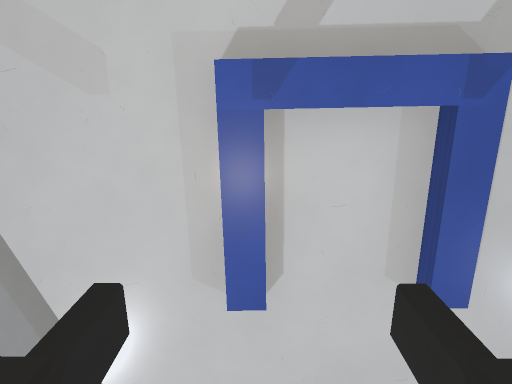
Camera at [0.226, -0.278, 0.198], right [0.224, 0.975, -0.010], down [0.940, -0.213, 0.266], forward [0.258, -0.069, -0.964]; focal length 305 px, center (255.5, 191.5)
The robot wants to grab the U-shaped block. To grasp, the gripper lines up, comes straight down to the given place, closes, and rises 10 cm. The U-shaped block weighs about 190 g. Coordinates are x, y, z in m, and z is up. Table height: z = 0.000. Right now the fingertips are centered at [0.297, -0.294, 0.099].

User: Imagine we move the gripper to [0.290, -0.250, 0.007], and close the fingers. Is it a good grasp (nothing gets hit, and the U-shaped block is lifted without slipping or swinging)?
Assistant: No

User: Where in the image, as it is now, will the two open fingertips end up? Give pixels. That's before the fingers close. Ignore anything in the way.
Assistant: [247, 196] and [400, 196]
